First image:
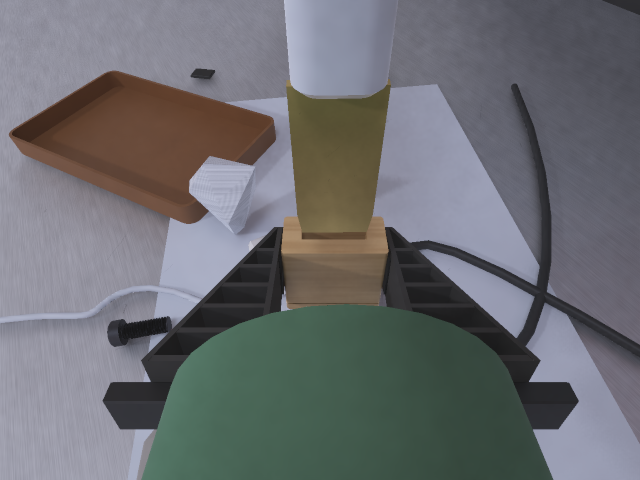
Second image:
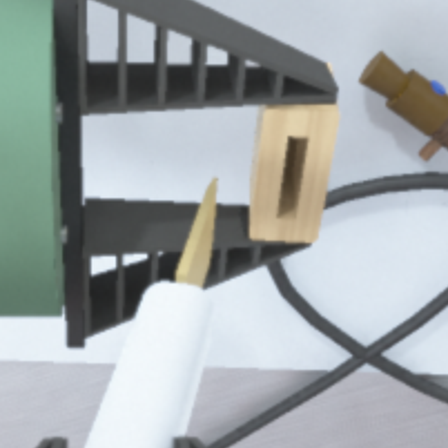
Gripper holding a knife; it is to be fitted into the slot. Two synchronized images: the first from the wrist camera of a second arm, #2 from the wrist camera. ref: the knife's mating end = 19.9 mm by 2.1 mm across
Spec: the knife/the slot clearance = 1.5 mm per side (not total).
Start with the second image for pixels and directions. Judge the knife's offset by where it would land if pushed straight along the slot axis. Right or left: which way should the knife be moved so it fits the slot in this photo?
right
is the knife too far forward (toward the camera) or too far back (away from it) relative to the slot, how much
too far forward, 3 mm
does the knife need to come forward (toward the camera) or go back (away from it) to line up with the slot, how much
back, 3 mm
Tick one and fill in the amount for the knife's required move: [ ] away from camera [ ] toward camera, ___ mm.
Away from camera, 3 mm
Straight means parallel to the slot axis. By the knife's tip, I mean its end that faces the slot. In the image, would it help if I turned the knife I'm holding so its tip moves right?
No
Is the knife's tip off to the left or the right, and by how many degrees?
The right, 7°
